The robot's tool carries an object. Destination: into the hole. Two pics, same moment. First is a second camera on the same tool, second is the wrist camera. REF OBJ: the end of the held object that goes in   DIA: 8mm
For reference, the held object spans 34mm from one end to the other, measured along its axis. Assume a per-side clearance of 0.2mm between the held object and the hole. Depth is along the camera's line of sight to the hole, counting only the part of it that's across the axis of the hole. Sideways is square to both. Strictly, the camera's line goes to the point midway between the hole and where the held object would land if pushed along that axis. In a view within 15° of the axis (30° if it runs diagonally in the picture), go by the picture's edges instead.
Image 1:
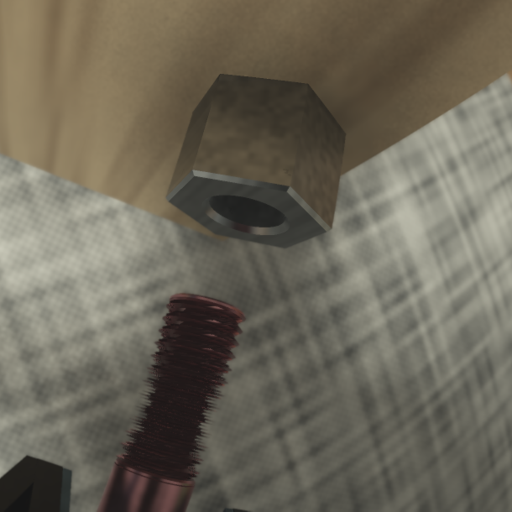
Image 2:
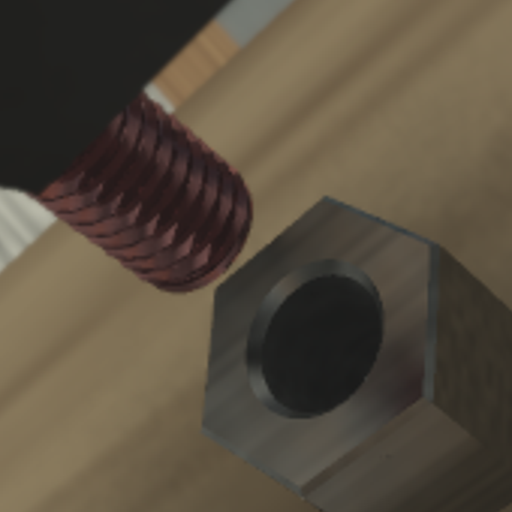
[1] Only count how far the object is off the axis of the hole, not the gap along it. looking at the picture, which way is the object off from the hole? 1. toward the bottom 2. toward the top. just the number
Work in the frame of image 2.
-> 2
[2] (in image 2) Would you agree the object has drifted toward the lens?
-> No
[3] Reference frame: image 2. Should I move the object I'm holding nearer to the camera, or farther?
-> I should move it nearer.
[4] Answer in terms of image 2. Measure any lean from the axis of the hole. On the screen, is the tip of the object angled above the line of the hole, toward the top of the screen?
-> No
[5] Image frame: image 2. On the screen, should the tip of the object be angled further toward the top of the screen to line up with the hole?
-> Yes
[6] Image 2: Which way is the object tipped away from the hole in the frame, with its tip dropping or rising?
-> dropping
